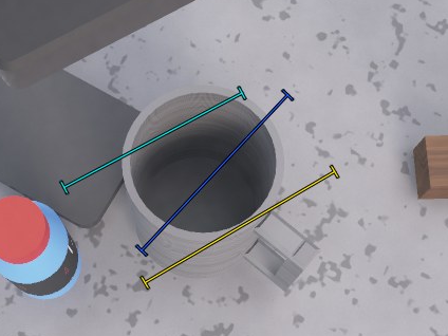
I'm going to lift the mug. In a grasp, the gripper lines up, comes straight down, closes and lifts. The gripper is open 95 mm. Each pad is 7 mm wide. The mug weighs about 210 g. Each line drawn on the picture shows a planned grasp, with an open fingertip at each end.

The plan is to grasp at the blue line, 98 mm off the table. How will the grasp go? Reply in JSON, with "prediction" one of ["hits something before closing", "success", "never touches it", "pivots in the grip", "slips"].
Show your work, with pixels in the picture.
Open fingertips: (141, 250) and (287, 95)
Way in: clear.
The fingers overlap it by 4 mm from their tips.
Width at the pads: 68 mm
Once gripped, the pads press on it head-on.
Weight: about 210 g
Center of mass: (210, 202), 3 mm horizontally from the middle of where it's gripped
The pads can hold that.
Answer: {"prediction": "success"}
